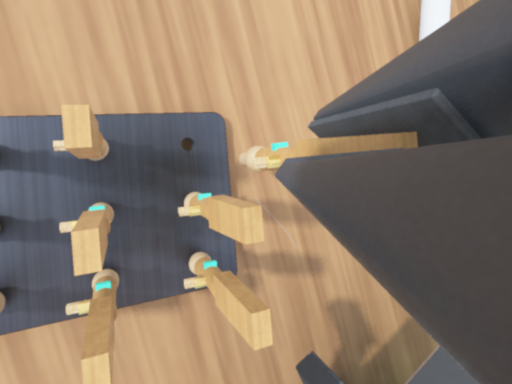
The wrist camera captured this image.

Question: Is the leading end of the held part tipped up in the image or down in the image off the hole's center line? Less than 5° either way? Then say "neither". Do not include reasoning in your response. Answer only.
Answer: neither
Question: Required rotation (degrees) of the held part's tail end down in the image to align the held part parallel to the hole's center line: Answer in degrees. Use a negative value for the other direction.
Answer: -2
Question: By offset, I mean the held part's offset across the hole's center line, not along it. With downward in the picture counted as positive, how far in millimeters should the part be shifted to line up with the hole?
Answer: -7 mm
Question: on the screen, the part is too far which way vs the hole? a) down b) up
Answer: a
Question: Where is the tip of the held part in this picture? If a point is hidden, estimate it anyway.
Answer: [245, 159]
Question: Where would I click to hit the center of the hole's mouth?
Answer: [187, 144]
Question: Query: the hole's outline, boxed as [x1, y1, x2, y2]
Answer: [181, 137, 194, 150]
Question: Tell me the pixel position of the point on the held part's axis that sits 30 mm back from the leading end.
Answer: [284, 158]
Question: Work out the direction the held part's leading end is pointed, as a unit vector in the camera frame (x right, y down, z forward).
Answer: [-0.40, 0.01, 0.92]
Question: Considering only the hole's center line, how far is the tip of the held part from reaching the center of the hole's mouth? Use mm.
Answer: Hard to tell from nearly end-on: roughly 14 to 29 mm. A look from the side would settle it.
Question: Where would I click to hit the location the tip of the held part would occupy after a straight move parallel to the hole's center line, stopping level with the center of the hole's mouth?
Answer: [225, 161]
